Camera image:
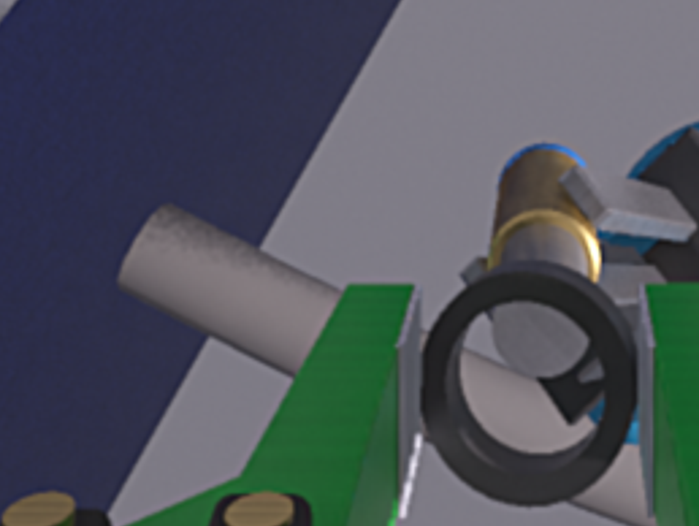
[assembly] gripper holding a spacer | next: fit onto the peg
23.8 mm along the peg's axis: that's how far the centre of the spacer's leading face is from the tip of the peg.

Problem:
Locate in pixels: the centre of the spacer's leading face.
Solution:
[535, 369]

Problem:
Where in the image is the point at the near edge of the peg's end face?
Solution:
[542, 278]

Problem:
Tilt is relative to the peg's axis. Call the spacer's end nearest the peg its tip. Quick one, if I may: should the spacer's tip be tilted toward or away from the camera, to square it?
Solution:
Toward

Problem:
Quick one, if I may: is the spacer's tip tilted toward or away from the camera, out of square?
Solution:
Away

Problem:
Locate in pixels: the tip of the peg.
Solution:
[540, 328]

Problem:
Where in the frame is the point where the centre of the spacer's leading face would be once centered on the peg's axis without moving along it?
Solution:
[537, 421]

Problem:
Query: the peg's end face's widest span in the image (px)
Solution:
99 px

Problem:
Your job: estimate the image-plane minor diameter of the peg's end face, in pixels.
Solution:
98 px

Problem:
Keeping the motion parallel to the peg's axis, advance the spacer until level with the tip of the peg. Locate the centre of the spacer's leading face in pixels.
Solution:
[539, 284]

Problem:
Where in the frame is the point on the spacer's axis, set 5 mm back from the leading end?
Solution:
[526, 383]

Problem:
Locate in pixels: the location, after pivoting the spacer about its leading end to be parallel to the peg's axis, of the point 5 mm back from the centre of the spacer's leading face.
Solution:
[534, 392]

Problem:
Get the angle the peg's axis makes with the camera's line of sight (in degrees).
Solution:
23°

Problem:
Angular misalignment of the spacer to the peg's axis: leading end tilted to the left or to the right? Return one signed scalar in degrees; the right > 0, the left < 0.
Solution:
10

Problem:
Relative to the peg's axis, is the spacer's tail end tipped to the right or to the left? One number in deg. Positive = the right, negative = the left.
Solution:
-10

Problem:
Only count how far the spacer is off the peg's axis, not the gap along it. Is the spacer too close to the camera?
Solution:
Yes.
